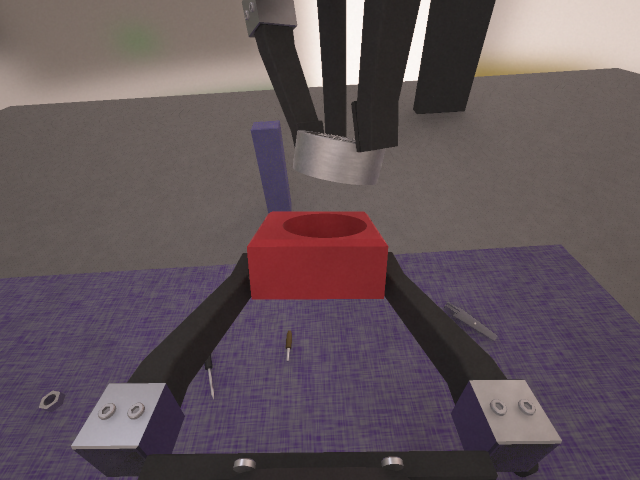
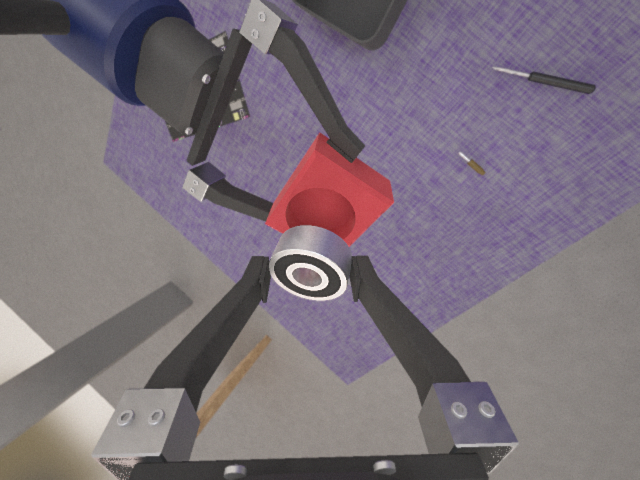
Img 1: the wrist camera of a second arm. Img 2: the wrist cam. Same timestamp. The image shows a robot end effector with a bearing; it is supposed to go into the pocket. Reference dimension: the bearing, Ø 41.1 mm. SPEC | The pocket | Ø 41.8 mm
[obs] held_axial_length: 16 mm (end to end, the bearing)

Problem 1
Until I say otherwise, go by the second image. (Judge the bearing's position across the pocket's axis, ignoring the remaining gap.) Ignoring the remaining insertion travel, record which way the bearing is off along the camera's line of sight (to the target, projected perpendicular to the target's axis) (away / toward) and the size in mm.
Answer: Away, 5.7 mm

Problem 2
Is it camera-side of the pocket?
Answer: No.

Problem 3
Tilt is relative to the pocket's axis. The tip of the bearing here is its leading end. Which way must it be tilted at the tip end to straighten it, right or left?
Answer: left

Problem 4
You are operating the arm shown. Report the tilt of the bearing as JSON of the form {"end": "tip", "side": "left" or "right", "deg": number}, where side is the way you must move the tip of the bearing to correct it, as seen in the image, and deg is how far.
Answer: {"end": "tip", "side": "left", "deg": 7.0}

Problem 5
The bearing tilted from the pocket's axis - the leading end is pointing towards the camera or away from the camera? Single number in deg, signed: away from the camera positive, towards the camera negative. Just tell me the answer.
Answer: -7.2

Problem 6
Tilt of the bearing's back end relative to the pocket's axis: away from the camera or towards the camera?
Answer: away
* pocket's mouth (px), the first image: (324, 224)
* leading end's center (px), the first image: (335, 173)
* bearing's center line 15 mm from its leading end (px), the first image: (341, 141)
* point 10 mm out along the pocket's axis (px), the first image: (324, 204)
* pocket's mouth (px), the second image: (320, 218)
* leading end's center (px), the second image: (315, 253)
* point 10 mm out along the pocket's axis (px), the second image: (318, 229)
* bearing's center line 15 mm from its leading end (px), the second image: (307, 275)
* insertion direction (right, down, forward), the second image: [0.10, -0.64, 0.77]
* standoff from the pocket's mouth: 24.3 mm
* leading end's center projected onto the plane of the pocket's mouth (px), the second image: (319, 226)
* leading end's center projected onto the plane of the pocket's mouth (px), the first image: (334, 222)

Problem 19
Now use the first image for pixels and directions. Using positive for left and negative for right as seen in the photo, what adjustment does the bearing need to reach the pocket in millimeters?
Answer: +4.9 mm
